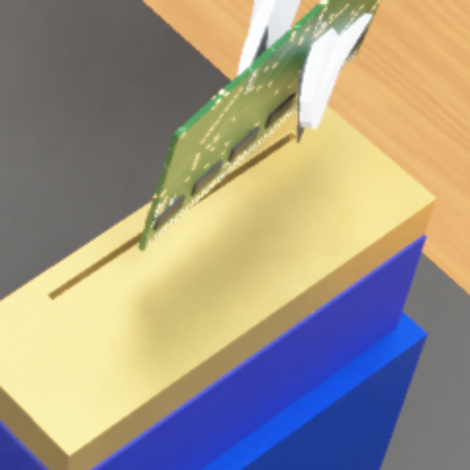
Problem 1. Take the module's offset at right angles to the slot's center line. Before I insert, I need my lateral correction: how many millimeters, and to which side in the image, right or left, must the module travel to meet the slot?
16 mm, left
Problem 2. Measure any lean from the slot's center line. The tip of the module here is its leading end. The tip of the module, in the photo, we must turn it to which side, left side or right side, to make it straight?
right
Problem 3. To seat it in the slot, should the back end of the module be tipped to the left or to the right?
left
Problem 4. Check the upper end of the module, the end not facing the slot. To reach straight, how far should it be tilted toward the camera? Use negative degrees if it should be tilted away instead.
-8°
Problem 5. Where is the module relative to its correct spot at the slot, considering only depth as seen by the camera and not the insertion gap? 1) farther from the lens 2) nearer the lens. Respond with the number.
1
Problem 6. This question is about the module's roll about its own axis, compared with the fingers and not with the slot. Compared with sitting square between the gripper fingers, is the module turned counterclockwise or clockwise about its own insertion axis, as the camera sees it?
Clockwise
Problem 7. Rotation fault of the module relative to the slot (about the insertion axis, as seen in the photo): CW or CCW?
CCW
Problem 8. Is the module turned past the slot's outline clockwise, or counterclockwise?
counterclockwise
